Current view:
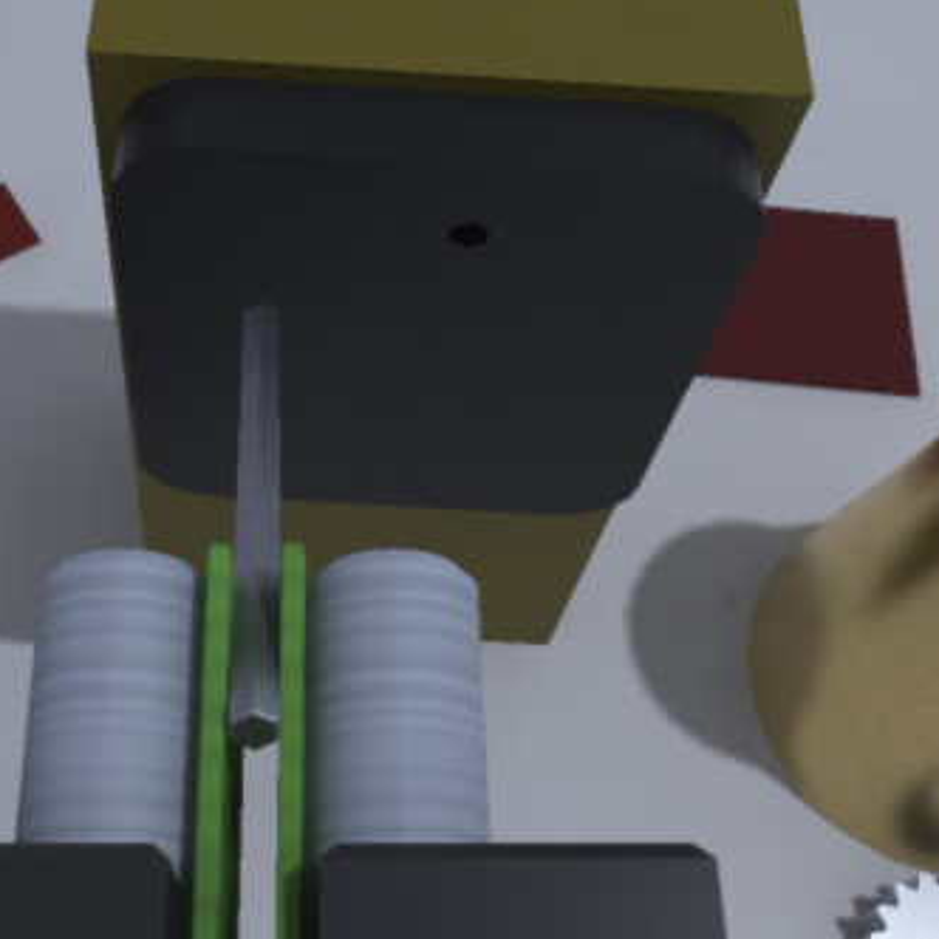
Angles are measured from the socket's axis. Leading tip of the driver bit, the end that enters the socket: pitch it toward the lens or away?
Toward the lens
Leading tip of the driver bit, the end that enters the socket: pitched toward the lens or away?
Away
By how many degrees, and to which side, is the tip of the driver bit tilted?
4° to the left
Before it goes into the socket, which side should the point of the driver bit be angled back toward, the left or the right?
It should be angled back toward the right.
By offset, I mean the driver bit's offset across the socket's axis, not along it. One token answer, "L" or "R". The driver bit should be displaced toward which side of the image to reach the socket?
R
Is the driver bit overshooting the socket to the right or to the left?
left
